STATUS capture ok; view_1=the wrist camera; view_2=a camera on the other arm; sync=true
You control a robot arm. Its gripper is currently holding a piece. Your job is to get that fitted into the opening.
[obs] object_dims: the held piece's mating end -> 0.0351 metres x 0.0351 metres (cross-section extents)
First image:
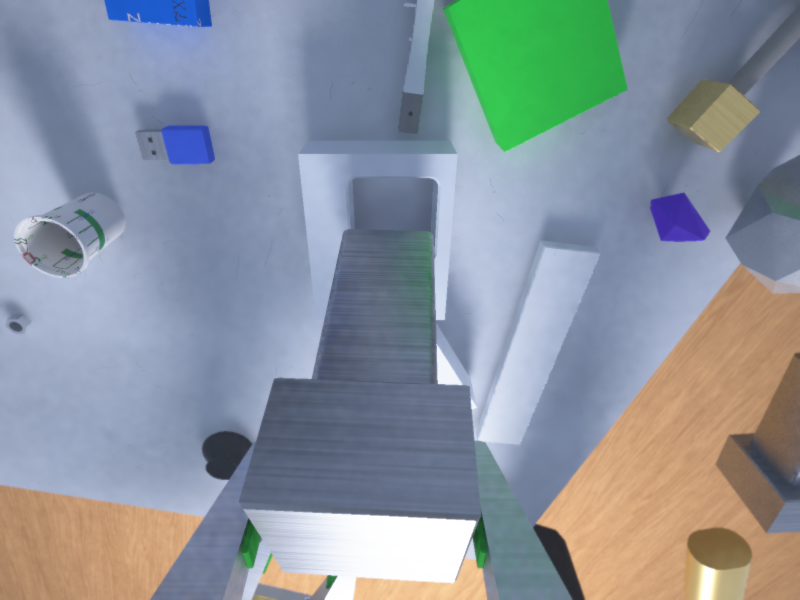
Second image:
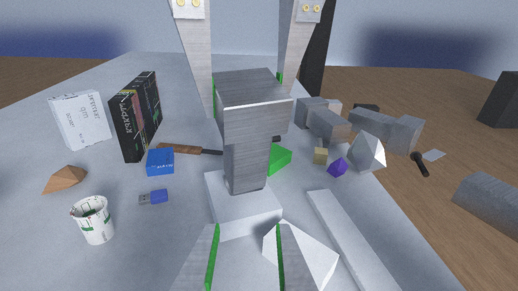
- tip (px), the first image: (388, 265)
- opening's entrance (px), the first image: (393, 221)
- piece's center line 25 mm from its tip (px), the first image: (384, 309)
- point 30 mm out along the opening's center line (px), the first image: (393, 252)
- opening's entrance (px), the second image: (242, 181)
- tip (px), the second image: (244, 177)
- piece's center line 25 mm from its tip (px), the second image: (245, 160)
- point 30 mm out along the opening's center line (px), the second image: (242, 158)
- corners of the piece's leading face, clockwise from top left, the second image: (223, 168), (254, 161), (266, 186), (232, 195)
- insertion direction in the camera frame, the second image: [-0.04, 0.86, 0.51]
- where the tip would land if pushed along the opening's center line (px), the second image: (244, 189)
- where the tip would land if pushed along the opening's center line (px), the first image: (388, 248)
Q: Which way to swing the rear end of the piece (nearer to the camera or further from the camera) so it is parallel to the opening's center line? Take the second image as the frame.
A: further
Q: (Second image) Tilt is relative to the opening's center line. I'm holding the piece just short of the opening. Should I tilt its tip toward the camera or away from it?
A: Toward the camera.
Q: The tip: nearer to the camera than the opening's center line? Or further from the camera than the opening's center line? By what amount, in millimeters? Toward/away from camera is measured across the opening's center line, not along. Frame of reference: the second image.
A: 12.4 mm nearer
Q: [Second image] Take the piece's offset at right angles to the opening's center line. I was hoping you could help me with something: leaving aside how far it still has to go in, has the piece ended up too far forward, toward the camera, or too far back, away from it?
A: forward
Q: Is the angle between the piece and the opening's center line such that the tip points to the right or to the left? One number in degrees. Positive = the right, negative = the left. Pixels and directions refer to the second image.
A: -1.1
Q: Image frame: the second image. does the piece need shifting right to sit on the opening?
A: no
